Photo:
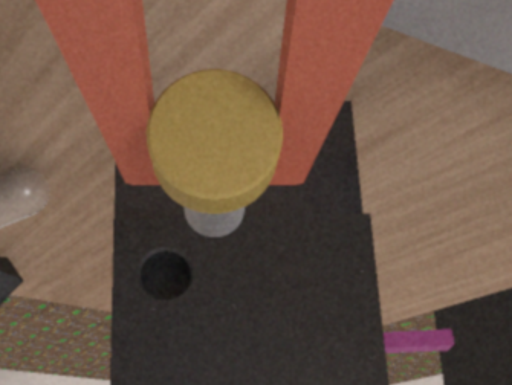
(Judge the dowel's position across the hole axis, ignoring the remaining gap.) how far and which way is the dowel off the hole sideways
12 mm right
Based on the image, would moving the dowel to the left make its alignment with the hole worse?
No
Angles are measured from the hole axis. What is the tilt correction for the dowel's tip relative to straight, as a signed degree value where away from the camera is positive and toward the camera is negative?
-10°
